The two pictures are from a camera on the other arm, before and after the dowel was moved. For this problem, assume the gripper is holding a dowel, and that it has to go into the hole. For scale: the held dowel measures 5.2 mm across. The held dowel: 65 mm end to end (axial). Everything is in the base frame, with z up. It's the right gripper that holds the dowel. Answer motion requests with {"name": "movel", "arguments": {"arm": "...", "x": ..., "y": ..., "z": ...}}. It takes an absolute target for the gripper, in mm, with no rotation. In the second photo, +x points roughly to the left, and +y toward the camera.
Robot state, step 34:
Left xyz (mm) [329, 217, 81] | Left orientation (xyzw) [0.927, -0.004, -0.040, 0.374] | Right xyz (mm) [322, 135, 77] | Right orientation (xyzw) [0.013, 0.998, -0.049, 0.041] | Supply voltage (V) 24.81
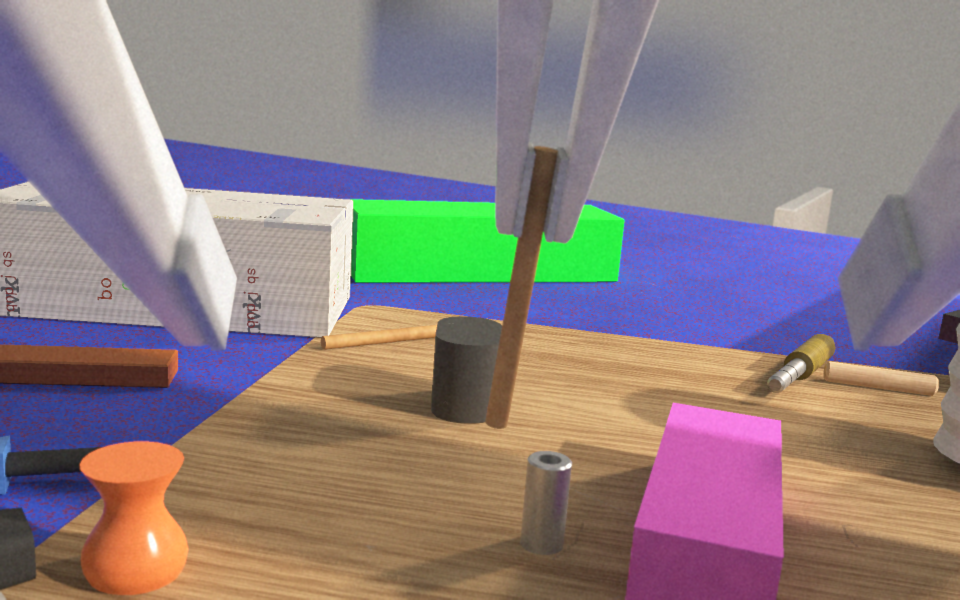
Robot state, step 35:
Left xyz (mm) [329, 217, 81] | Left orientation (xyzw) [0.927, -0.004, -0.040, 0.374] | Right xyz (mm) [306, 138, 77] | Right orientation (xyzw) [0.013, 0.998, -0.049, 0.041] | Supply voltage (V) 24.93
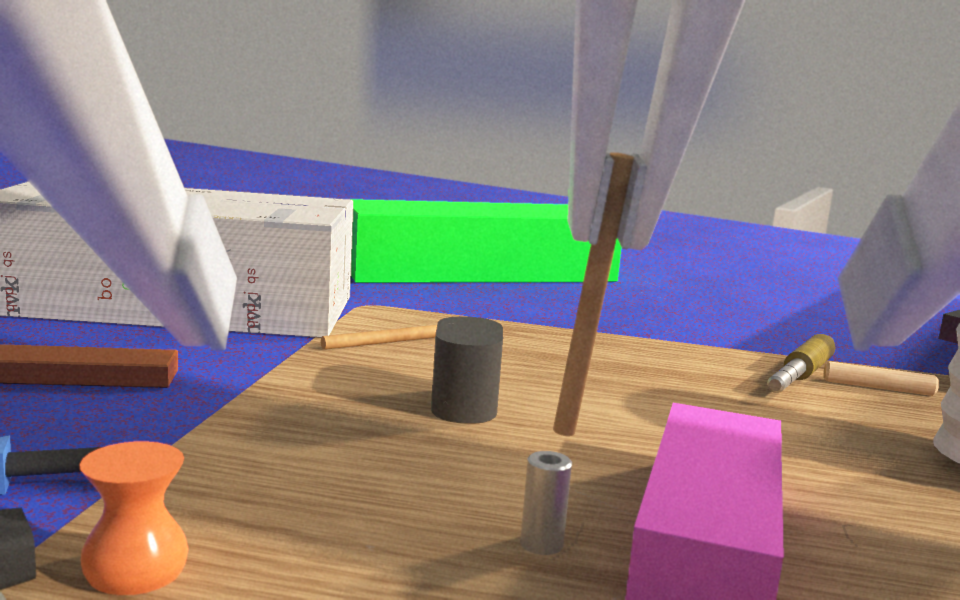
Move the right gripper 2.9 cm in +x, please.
{"name": "movel", "arguments": {"arm": "right", "x": 335, "y": 138, "z": 77}}
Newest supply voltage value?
24.93 V
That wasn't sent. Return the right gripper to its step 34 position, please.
{"name": "movel", "arguments": {"arm": "right", "x": 322, "y": 135, "z": 77}}
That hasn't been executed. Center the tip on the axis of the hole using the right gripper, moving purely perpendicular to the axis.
{"name": "movel", "arguments": {"arm": "right", "x": 308, "y": 136, "z": 77}}
